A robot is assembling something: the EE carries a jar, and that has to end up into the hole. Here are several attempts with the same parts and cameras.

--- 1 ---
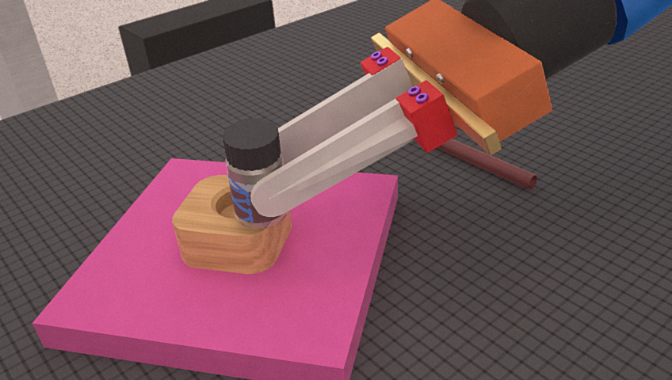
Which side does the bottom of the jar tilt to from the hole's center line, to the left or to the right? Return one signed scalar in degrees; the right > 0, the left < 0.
-0.6
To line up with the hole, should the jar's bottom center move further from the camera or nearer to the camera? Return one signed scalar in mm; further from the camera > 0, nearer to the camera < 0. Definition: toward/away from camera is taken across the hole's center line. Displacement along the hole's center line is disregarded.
17
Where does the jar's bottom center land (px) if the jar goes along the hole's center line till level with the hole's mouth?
(262, 215)
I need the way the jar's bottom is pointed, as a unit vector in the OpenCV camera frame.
[0.03, 0.77, 0.64]

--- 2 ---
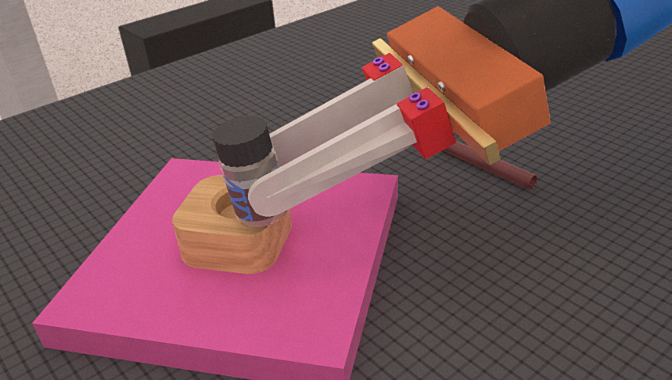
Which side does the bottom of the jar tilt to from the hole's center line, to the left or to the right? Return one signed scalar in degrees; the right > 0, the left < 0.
5.6
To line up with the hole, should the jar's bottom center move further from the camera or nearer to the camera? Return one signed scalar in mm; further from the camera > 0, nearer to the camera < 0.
18
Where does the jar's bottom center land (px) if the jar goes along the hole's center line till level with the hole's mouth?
(263, 216)
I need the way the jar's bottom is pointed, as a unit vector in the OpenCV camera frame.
[0.15, 0.80, 0.58]

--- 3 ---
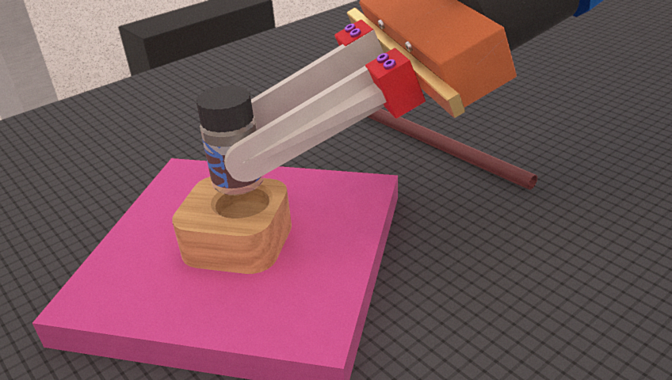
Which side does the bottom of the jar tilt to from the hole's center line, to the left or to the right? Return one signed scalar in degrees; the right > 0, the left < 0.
0.0
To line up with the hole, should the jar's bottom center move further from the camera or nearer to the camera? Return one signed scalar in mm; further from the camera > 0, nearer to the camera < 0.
0
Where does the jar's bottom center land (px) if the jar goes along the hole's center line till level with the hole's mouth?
(241, 199)
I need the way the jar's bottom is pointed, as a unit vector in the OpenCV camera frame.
[0.06, 0.82, 0.57]

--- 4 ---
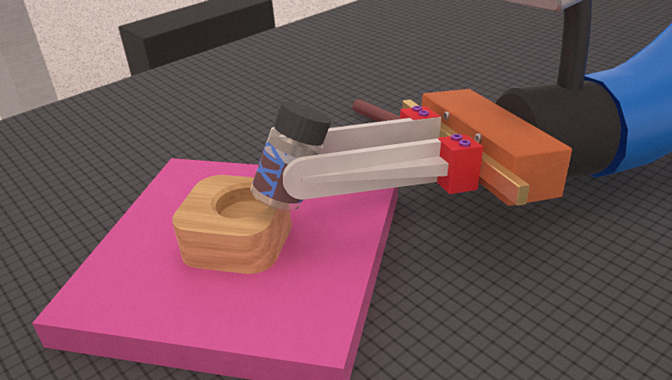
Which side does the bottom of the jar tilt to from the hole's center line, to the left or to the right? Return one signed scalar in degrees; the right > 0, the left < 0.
-26.4
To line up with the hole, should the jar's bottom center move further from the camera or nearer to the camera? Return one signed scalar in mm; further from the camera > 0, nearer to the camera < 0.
13
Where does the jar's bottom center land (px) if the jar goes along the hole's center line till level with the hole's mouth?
(275, 209)
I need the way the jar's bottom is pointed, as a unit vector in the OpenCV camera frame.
[-0.35, 0.88, 0.32]
